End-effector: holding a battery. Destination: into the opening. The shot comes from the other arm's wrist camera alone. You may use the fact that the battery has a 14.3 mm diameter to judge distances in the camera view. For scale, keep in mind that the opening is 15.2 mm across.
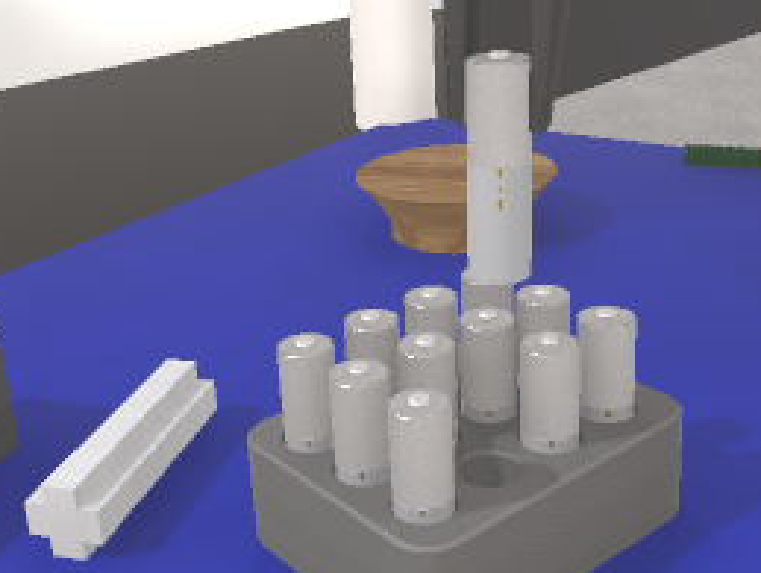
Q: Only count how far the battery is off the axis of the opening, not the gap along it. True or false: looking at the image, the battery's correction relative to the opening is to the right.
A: False
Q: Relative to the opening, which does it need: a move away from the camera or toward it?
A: toward
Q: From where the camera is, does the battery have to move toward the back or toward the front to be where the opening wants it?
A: front
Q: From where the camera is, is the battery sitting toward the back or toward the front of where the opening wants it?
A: back
